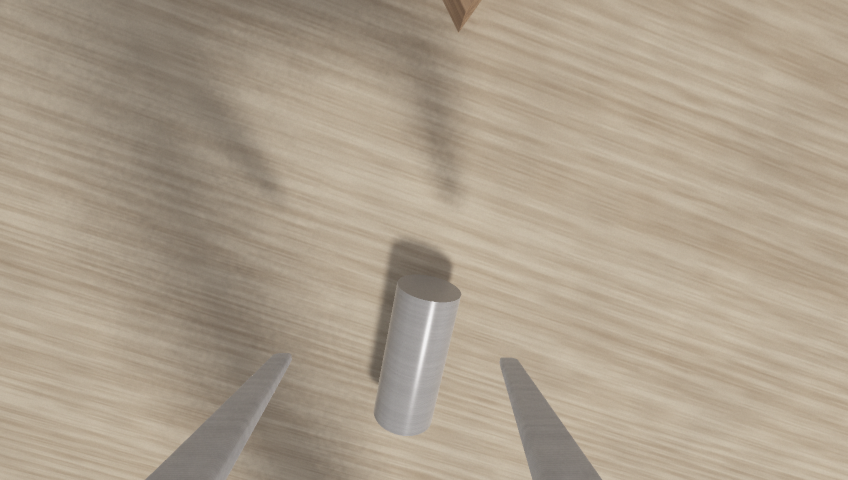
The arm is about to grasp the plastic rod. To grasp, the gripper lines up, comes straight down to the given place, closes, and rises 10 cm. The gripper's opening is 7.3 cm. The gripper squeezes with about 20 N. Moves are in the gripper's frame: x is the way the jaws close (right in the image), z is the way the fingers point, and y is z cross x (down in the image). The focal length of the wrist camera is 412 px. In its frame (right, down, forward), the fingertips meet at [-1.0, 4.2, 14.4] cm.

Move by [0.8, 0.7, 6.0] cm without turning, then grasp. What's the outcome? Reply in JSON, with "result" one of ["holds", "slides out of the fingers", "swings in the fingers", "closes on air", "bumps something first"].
{"result": "holds"}
